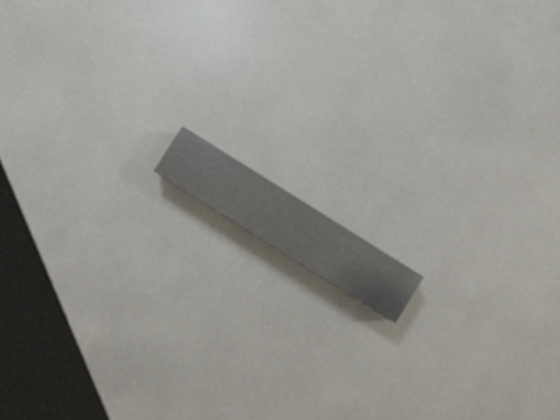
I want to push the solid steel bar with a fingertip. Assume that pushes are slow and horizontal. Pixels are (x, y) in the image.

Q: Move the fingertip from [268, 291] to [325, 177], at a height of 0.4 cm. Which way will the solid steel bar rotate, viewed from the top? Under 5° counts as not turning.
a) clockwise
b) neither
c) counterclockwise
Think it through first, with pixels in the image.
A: In the image, it goes mostly up.
The center of mass is at [287, 224].
The push's line passes right of the center of mass.
Pushing up, right of the center of mass, turns it counterclockwise.
Answer: c
